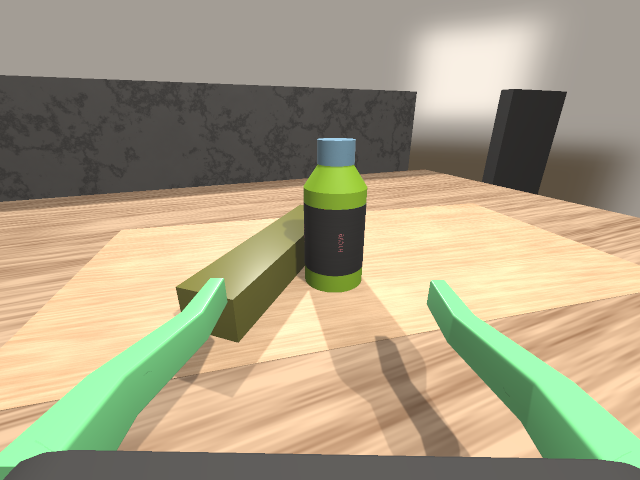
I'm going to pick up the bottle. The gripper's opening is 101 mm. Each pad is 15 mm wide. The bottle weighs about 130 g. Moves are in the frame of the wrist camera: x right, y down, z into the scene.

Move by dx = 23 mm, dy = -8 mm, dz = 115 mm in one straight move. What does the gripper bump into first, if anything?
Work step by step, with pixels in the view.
Path of the gripper's tip: (326, 291) to (349, 260)
Height above the table: 49 mm to 12 mm
After 33 mm, a finger hits the bar at (241, 292).
Answer: The bar
